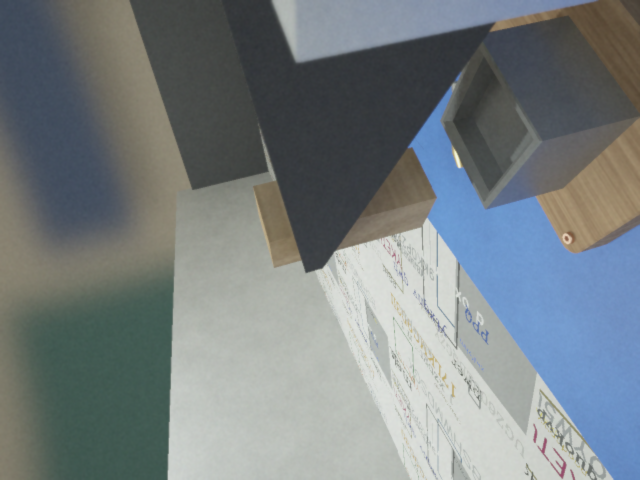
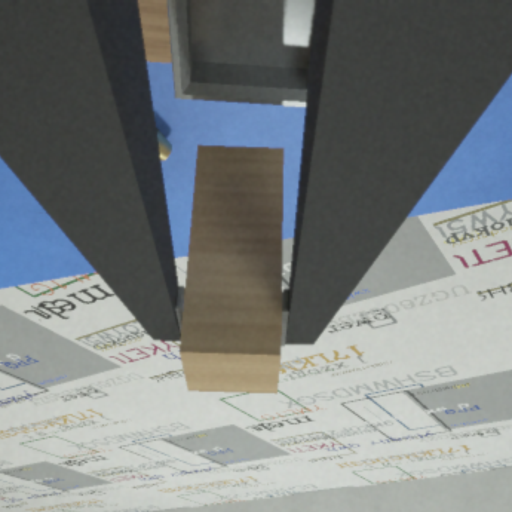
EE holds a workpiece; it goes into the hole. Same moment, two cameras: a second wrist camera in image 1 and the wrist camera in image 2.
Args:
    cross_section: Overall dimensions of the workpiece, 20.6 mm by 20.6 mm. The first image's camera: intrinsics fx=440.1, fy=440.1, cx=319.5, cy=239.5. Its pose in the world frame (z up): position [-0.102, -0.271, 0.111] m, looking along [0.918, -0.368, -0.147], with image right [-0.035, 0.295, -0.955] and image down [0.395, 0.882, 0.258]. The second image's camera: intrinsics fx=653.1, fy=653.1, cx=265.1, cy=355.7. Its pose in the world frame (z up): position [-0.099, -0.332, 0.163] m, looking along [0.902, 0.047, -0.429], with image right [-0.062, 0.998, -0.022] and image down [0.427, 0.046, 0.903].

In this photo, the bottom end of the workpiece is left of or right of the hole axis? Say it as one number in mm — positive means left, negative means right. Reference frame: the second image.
0.8
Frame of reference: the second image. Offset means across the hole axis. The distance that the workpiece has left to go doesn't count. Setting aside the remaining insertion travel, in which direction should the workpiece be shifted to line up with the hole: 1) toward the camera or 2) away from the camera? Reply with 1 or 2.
1
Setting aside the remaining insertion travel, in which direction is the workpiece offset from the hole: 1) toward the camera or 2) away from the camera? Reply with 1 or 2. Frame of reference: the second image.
2
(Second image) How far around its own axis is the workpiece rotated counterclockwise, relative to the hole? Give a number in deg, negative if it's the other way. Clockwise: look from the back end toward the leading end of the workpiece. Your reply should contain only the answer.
2
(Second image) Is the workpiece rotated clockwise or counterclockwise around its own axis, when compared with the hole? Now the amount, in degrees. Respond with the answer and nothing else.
counterclockwise, 2°
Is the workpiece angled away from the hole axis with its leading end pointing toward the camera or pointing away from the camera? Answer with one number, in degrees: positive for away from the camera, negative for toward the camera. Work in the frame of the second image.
0
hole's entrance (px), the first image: (480, 129)
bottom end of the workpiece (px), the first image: (417, 188)
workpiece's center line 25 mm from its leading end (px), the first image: (349, 206)
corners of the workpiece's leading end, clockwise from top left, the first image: (412, 146), (437, 197), (422, 227), (400, 180)
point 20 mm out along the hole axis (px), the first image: (417, 144)
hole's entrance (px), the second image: (250, 41)
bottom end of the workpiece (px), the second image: (241, 175)
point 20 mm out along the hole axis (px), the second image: (247, 109)
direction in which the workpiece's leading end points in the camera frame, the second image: [0.02, -0.90, 0.43]
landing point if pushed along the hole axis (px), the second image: (242, 140)
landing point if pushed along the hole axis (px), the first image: (448, 180)
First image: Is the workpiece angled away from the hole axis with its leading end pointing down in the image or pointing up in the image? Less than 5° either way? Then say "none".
none
